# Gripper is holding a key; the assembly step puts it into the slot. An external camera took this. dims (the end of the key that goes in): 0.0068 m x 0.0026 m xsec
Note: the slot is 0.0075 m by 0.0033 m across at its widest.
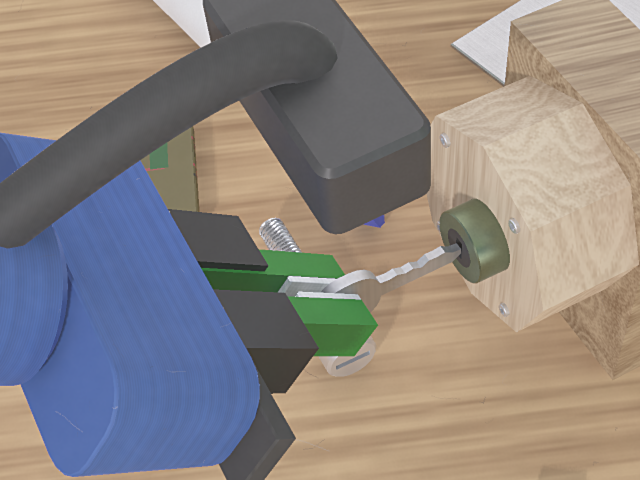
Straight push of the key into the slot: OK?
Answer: Yes. It's lined up and straight, so guide it straight in.
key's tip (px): [458, 248]
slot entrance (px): [458, 248]
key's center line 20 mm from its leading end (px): [401, 275]
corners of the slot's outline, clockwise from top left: [456, 236], [462, 244], [461, 259], [455, 251]
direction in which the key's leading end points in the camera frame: [0.88, -0.40, 0.25]
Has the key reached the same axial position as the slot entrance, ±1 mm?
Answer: yes
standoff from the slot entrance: 0.2 mm
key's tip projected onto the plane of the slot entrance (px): [459, 248]
